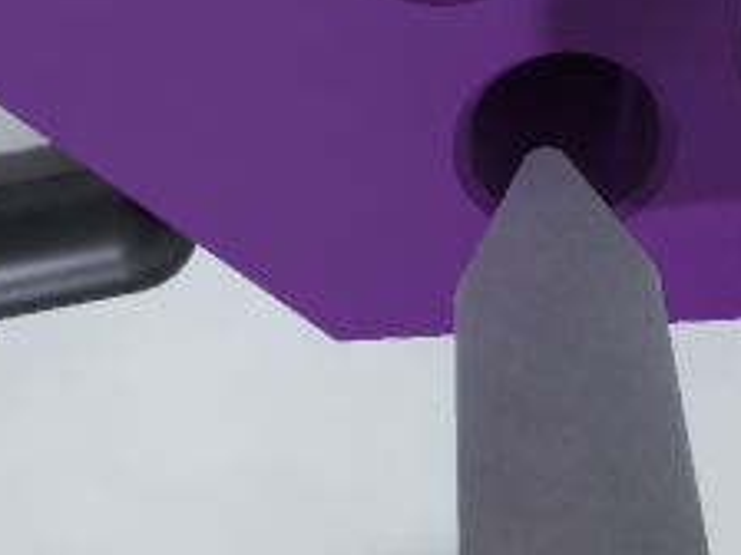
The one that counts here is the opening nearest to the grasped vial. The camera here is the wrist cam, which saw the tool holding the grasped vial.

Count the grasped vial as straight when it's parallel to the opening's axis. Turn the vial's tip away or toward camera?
away

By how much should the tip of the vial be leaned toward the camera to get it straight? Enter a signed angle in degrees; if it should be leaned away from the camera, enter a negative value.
-8.5°

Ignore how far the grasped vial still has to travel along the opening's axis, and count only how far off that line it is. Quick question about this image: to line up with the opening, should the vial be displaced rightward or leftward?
It should be displaced rightward.

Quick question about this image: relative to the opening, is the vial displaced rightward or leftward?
It's displaced leftward.

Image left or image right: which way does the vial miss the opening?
Image left
